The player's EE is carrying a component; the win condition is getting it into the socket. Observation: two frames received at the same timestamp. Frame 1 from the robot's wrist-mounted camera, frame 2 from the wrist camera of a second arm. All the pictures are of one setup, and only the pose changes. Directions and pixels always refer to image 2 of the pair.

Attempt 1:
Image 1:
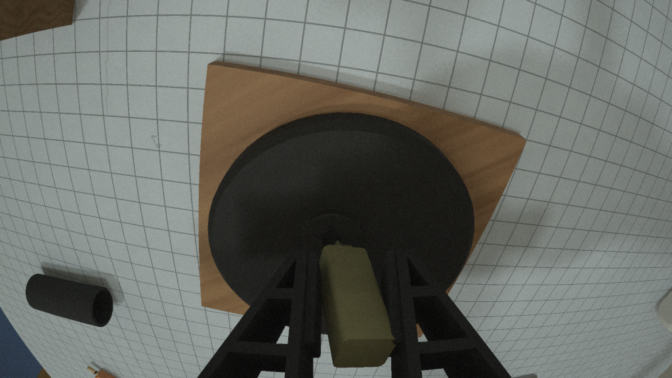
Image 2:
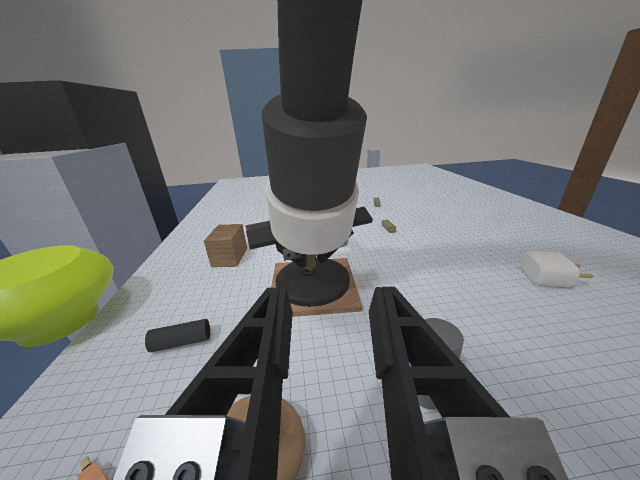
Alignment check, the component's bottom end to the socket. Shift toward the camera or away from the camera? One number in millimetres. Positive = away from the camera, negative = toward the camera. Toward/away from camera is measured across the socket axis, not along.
1.9
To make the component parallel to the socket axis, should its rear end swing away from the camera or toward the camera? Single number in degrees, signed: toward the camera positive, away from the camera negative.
2
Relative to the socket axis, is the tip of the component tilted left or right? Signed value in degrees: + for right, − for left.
-7
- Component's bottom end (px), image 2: (309, 269)
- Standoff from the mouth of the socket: 1.9 mm

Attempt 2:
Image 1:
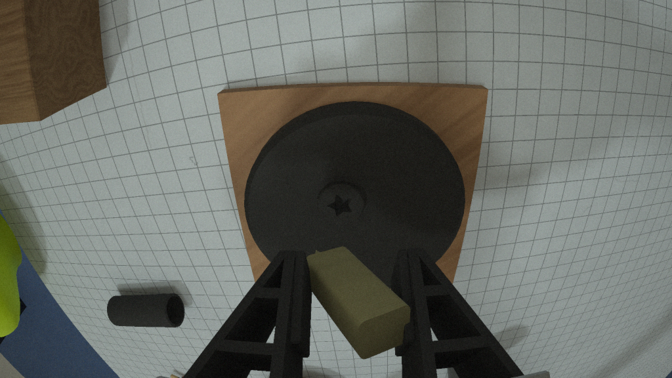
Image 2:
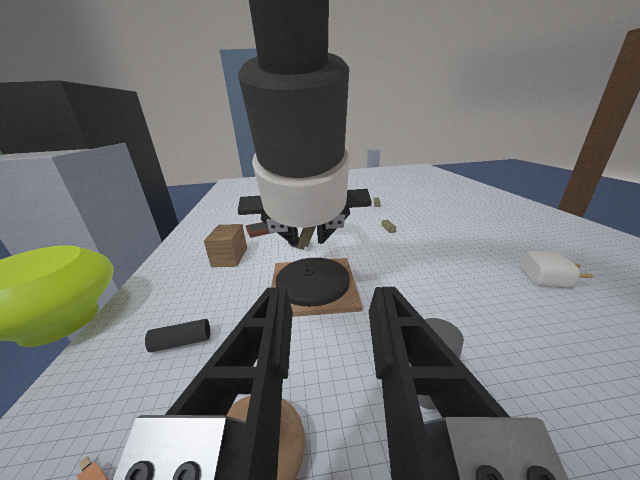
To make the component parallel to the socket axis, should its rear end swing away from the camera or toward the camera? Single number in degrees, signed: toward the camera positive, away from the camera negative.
12
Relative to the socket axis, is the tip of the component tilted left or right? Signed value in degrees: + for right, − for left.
-26
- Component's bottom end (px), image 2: (300, 248)
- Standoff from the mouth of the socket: 27.4 mm

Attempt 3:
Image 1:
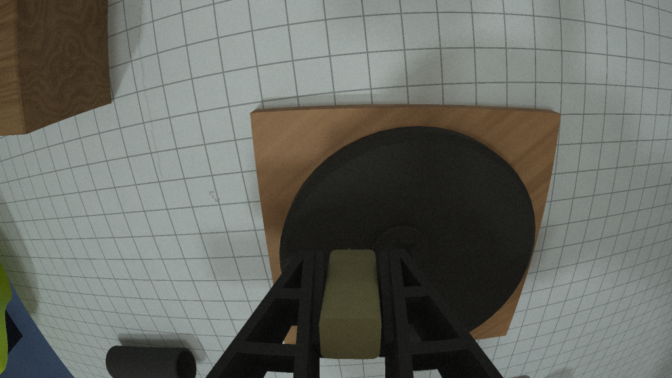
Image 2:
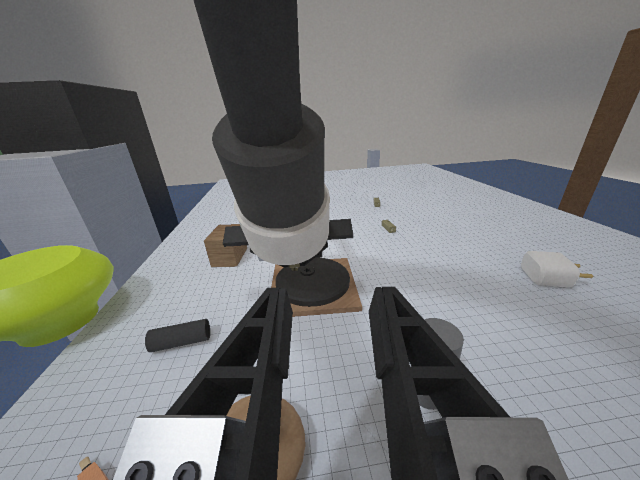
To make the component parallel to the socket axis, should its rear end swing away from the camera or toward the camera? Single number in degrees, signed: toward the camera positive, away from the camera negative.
8
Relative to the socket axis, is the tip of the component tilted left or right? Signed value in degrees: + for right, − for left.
1
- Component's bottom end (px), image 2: (295, 269)
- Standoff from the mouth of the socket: 1.9 mm

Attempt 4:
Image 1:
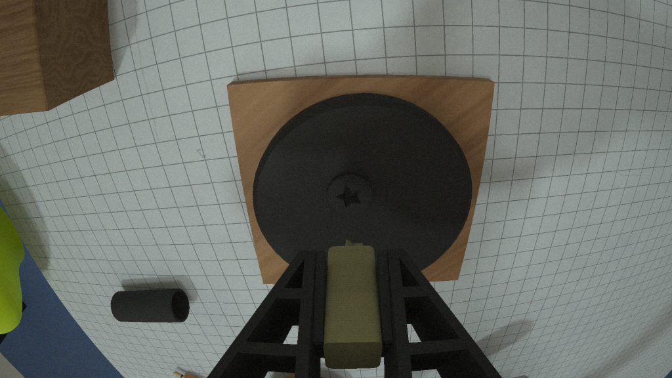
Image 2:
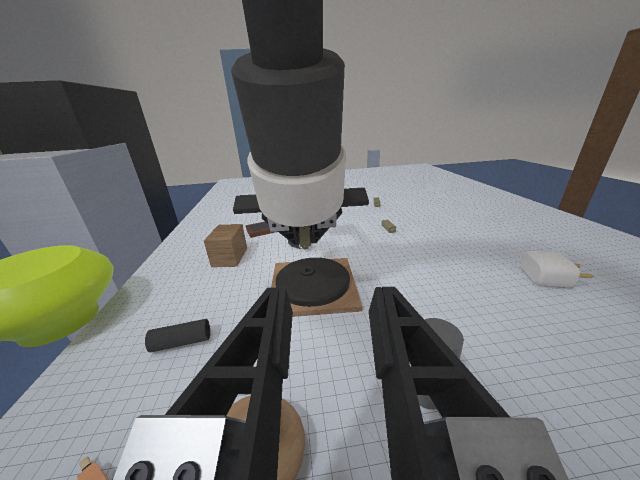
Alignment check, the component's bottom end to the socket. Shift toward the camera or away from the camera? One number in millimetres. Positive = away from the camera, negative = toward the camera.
0.0
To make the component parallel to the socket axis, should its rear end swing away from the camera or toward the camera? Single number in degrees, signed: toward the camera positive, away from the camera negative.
0
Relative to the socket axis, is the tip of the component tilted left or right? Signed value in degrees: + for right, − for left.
0
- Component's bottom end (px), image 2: (305, 248)
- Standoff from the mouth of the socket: 27.5 mm
